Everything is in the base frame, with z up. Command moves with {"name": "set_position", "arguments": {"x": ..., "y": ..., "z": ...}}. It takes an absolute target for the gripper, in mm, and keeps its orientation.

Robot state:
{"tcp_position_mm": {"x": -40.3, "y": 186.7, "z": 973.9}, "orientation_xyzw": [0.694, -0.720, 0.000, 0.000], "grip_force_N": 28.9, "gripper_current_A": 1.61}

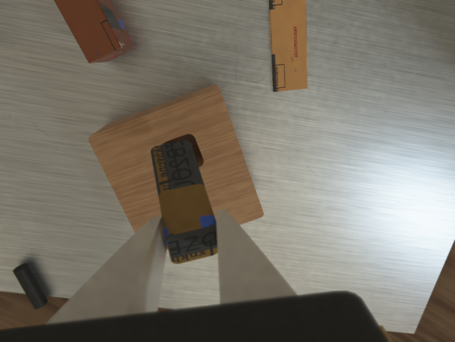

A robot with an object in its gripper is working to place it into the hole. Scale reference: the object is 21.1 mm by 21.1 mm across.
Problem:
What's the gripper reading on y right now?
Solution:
186.7
